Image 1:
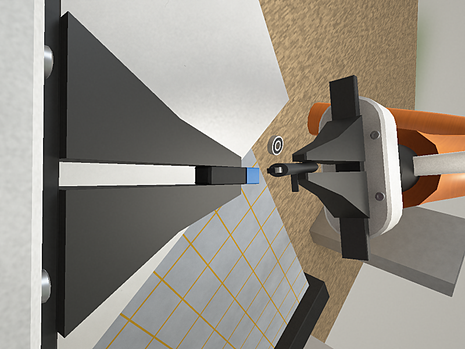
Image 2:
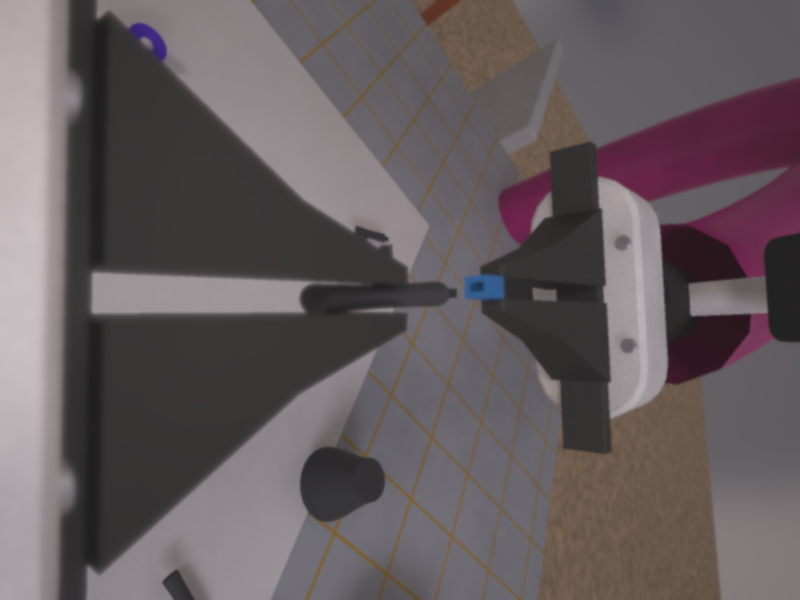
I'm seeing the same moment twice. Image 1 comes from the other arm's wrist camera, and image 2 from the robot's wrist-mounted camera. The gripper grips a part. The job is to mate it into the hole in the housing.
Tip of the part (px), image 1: [270, 170]
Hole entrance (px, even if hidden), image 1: [251, 175]
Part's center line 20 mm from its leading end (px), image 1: [293, 168]
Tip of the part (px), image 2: [451, 293]
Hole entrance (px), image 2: [476, 286]
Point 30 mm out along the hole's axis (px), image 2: [397, 279]
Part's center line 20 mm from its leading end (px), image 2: [387, 296]
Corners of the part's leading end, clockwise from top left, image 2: [444, 288], [457, 288], [457, 297], [445, 297]
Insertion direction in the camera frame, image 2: [0.64, 0.03, 0.77]
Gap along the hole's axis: 12 mm
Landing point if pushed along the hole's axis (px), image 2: [478, 295]
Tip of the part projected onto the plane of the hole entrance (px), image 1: [252, 170]

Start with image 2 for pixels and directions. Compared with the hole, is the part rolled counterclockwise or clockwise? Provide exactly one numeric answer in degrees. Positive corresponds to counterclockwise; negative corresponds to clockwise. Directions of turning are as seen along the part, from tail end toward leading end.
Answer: -4

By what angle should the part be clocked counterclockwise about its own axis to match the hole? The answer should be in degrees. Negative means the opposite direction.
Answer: 4

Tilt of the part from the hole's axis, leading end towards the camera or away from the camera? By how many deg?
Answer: 4 degrees towards

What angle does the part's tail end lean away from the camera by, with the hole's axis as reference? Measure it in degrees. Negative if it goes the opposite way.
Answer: 4

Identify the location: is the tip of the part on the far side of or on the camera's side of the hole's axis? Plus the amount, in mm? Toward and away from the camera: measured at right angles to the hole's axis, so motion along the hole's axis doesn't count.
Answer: 1 mm to the camera's side
